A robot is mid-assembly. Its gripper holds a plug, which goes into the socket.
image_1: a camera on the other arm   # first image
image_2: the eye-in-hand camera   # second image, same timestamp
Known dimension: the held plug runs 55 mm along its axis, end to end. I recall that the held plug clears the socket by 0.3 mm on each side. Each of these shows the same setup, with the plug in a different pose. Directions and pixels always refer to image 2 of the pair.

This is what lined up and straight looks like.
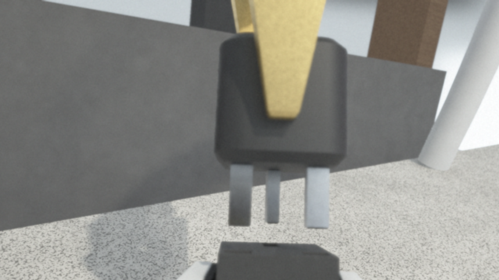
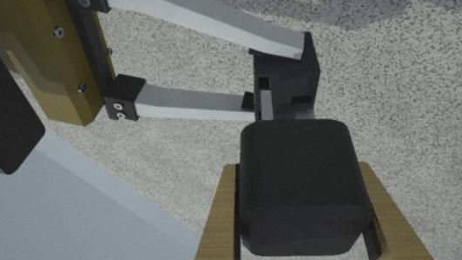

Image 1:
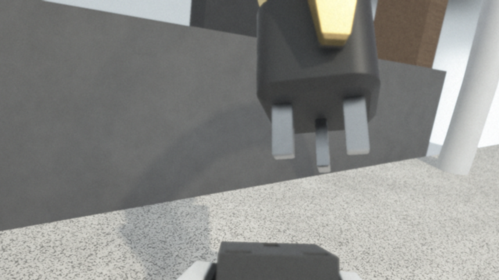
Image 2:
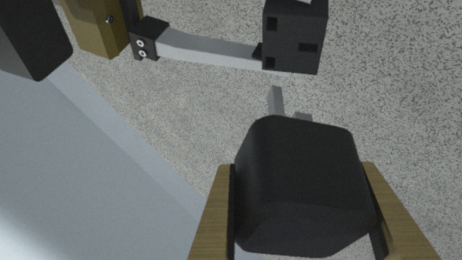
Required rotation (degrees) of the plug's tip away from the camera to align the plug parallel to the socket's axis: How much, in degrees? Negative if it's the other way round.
-1

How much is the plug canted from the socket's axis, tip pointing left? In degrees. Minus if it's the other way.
11

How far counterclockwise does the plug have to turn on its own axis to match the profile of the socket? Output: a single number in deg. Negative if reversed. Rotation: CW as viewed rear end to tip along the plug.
18

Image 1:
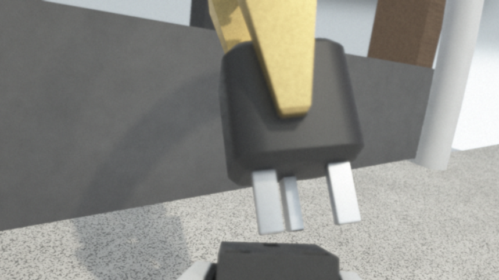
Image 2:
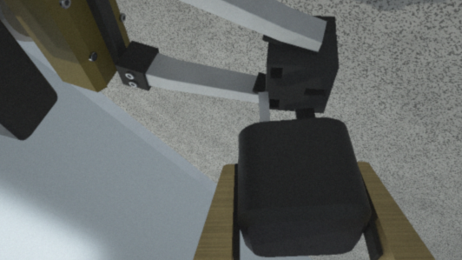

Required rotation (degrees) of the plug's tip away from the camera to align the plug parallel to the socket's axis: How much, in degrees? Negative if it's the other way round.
-9

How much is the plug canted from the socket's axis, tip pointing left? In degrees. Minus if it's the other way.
8

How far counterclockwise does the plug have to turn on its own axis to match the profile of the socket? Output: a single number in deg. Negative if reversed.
-5

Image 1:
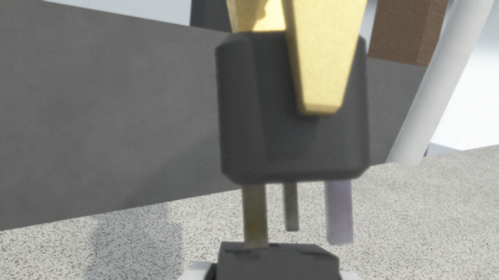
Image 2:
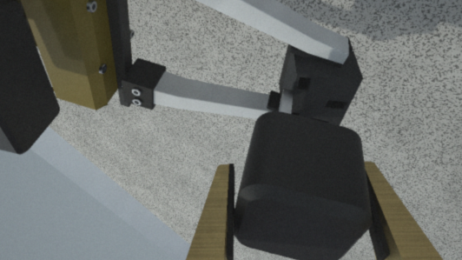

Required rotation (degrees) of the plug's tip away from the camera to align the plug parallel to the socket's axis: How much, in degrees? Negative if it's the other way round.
-9

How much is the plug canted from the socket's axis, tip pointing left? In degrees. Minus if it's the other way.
-7

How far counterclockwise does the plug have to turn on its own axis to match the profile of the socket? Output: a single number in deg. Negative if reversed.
3

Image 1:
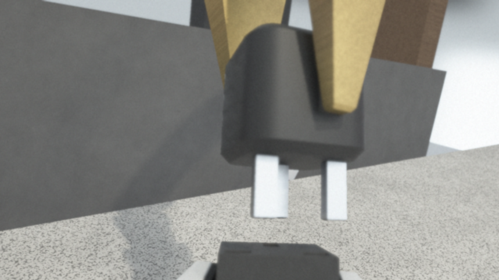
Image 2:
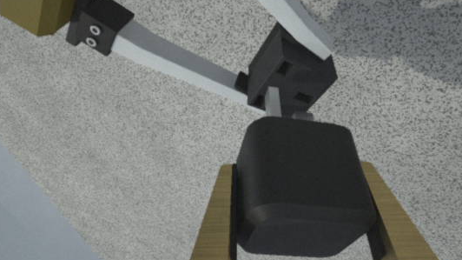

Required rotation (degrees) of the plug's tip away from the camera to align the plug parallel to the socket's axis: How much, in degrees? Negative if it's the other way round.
1

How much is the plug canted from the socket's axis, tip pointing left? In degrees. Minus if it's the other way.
2

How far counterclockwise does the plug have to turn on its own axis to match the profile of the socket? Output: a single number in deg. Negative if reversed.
-15
